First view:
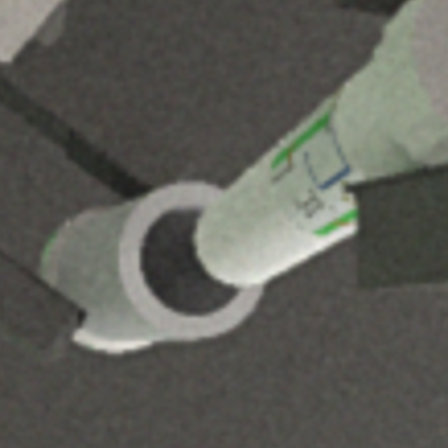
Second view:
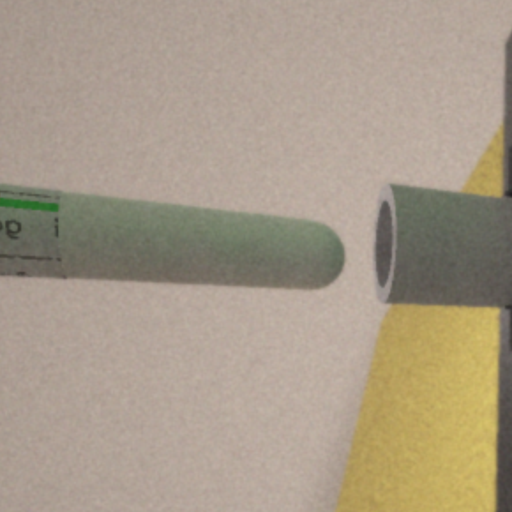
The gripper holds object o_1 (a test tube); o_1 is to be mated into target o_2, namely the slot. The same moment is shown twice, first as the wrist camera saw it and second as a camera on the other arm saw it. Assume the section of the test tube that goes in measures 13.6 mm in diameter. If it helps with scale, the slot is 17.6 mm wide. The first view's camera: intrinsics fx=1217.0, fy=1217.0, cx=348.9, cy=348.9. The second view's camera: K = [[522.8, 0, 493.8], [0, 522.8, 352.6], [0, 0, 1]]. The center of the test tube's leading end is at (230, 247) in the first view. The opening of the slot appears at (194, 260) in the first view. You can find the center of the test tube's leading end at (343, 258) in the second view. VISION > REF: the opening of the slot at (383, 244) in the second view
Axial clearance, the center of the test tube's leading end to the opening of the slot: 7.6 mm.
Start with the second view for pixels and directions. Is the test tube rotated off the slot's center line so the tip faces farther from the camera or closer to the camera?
farther
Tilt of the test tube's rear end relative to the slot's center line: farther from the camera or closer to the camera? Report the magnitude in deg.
closer, 8°
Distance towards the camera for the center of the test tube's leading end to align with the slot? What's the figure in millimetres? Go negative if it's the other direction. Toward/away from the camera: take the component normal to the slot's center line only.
1
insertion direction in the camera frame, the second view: [0.92, 0.00, 0.39]
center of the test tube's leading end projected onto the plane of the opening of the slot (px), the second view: (381, 260)
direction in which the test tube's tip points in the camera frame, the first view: [-0.35, 0.10, 0.93]
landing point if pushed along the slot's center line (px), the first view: (213, 251)
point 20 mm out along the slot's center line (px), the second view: (277, 236)
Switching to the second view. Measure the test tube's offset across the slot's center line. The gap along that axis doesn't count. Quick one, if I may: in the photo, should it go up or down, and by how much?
Up, 3 mm
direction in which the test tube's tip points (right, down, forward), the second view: [0.85, -0.01, 0.52]
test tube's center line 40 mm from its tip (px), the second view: (94, 237)
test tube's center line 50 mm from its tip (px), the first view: (346, 166)
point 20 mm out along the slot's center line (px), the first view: (242, 249)
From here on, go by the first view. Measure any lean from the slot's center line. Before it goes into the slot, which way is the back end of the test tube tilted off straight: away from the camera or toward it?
The back end is tilted 5° toward the camera.
